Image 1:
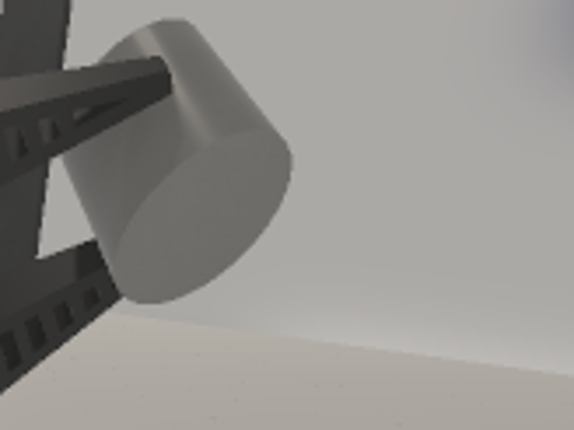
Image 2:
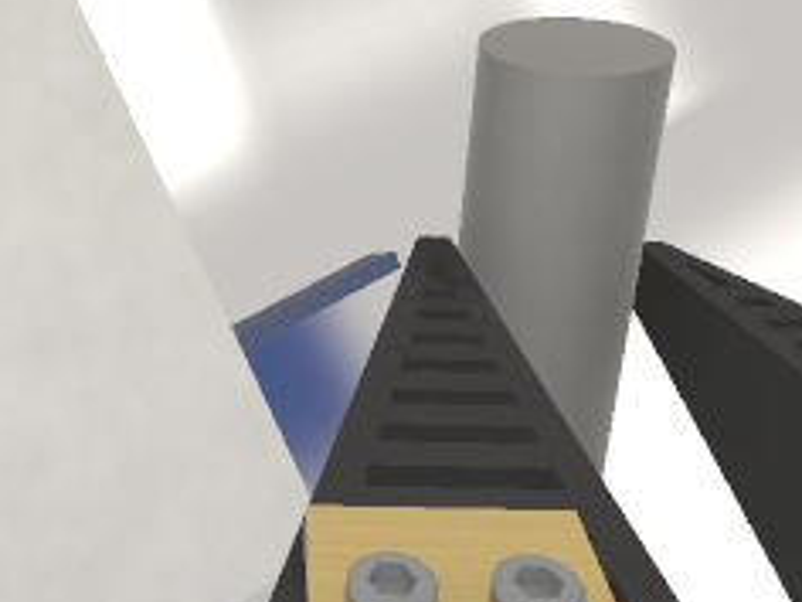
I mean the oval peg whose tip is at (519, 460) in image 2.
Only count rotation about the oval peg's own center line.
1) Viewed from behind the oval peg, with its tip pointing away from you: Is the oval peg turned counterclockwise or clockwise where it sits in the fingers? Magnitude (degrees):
Clockwise, 22.9°
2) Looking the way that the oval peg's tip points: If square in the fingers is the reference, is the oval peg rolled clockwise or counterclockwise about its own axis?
Clockwise
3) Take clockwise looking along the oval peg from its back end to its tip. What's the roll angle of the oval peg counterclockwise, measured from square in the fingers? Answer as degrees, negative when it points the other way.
-22.9
